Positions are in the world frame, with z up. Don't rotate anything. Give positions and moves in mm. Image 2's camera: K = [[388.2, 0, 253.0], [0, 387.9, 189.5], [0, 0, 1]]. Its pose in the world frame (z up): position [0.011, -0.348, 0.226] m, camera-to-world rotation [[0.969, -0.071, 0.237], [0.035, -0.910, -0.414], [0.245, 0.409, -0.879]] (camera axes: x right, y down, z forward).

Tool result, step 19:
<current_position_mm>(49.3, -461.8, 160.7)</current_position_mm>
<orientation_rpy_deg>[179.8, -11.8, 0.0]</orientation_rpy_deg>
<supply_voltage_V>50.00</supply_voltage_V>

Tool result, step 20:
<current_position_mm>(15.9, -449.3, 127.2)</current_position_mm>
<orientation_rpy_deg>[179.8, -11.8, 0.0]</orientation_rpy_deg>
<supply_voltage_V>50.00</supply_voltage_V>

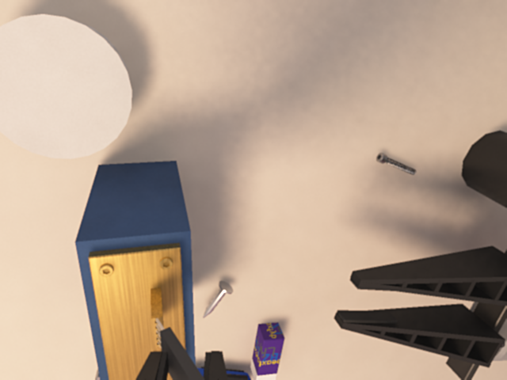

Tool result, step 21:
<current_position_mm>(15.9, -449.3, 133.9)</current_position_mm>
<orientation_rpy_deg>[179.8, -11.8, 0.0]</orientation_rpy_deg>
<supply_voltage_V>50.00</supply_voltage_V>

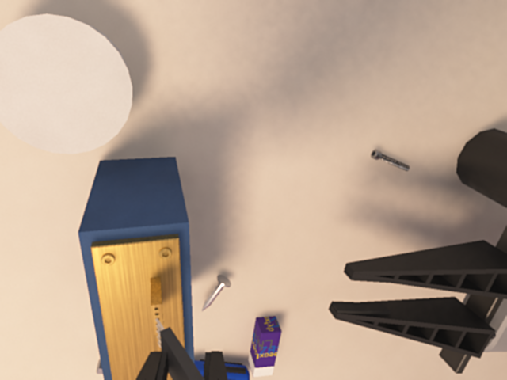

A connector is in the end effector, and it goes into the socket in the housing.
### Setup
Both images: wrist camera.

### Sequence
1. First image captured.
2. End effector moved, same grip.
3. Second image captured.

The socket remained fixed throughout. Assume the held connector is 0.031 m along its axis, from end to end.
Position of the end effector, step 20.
(15.9, -449.3, 127.2)
